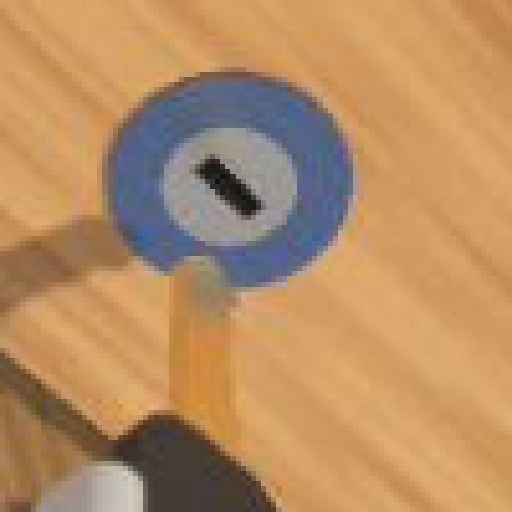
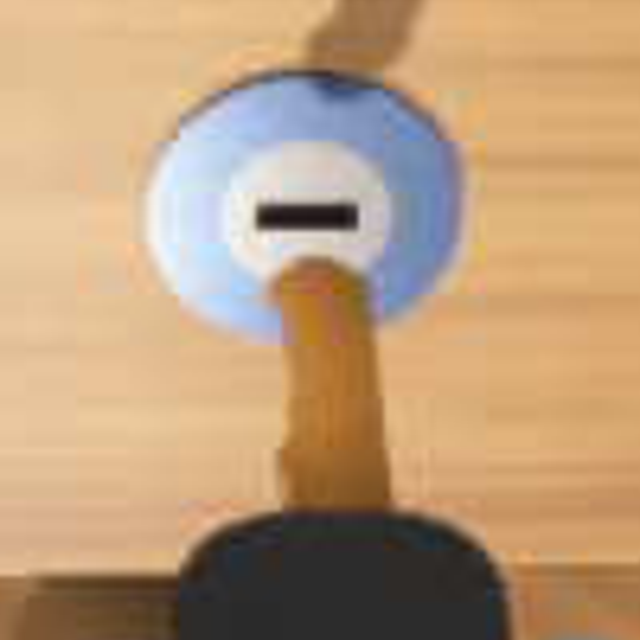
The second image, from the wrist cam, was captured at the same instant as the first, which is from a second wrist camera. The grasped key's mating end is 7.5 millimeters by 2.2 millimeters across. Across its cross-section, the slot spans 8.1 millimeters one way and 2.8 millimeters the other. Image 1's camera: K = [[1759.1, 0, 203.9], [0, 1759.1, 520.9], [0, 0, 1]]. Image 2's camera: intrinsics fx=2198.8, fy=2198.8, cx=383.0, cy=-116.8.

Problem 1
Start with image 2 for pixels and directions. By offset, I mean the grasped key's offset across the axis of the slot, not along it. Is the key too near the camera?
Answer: Yes
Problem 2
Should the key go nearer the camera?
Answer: No
